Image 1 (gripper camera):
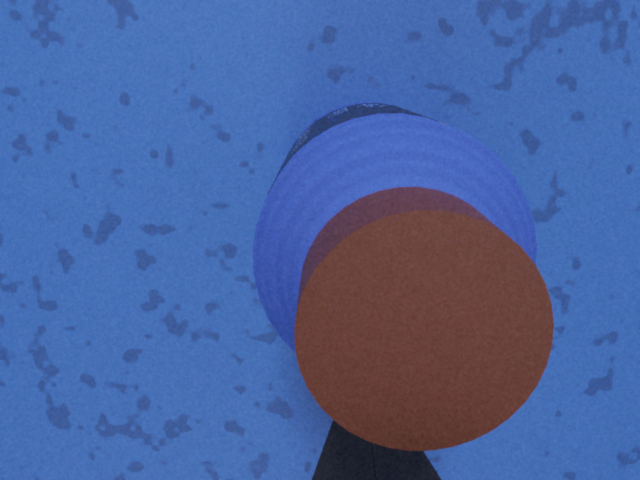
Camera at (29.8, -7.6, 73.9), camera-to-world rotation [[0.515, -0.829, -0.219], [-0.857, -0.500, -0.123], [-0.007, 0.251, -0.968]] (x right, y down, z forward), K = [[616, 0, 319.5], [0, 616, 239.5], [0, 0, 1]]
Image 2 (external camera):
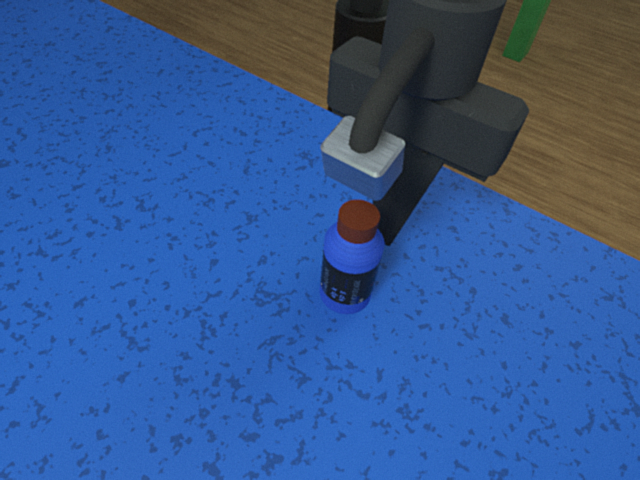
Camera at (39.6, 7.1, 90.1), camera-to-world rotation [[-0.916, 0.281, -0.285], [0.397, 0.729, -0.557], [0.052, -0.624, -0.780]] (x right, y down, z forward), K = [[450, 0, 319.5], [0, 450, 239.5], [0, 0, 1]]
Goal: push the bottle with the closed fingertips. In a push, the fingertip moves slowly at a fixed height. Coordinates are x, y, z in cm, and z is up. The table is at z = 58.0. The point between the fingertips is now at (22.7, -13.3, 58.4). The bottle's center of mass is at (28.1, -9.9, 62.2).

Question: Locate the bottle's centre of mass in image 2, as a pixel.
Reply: (350, 261)
